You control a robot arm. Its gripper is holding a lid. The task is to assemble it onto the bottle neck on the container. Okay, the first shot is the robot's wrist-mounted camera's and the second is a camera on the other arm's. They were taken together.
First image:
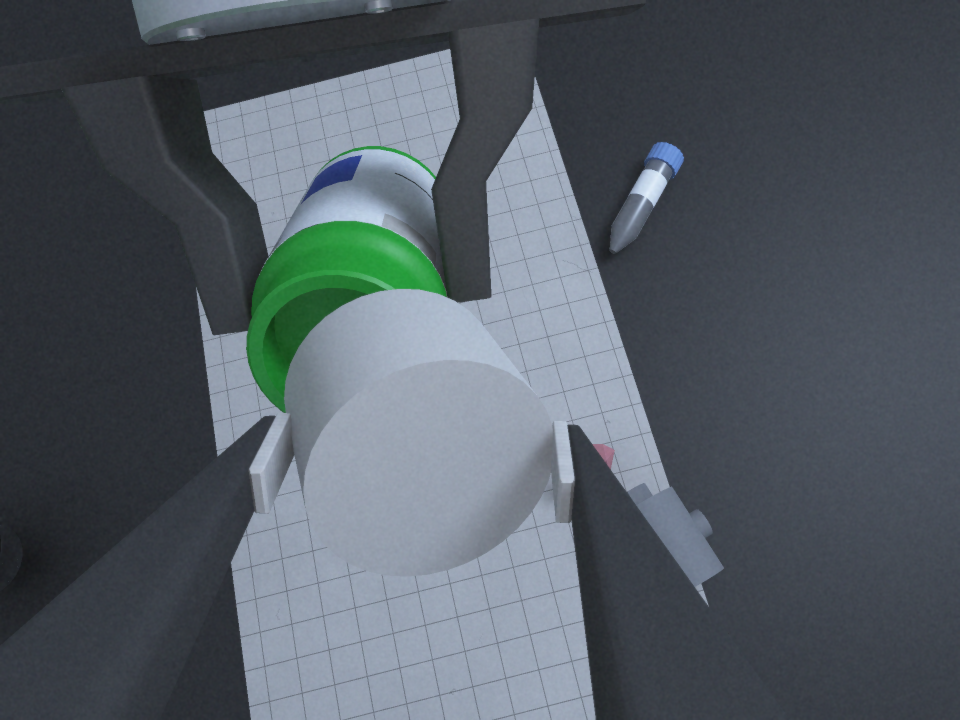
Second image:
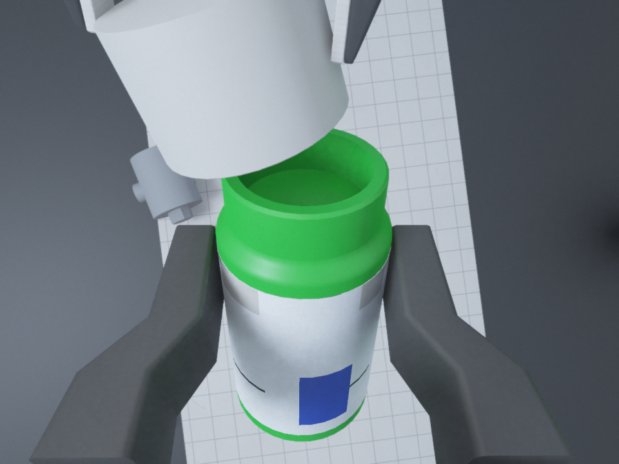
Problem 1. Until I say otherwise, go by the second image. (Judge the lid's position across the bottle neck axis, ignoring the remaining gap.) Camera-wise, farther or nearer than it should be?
Farther

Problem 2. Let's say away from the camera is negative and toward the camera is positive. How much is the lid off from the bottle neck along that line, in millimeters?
-4.4 mm

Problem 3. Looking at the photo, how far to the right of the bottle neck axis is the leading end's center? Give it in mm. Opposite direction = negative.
-10.3

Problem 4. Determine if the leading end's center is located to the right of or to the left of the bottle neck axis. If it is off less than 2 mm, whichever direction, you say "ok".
left

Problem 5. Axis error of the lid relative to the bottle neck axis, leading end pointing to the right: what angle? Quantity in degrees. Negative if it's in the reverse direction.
17

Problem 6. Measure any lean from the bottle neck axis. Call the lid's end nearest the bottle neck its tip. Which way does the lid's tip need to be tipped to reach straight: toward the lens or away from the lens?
Away from the lens, by 2°.

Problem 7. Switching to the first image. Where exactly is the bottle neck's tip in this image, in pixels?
x=340, y=358

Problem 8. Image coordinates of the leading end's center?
x=395, y=389

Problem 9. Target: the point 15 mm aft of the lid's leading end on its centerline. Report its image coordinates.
x=415, y=431

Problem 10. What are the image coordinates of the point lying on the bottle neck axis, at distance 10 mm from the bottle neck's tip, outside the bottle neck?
x=333, y=385

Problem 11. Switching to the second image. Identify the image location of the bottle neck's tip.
x=305, y=164

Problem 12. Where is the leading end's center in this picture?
x=255, y=122

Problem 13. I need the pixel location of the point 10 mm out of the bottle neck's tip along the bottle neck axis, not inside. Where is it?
x=305, y=122

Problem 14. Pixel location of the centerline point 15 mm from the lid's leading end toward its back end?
x=228, y=53

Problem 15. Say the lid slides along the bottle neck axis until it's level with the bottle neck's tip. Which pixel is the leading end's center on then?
x=257, y=154

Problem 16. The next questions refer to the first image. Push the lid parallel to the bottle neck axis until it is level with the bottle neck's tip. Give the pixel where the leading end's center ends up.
x=398, y=368

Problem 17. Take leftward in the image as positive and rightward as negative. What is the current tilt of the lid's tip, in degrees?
16°

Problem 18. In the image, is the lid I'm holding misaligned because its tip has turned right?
No

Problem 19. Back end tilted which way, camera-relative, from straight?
Toward the camera.

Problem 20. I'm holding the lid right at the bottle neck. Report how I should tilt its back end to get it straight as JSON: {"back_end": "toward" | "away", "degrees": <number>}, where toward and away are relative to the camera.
{"back_end": "away", "degrees": 5}
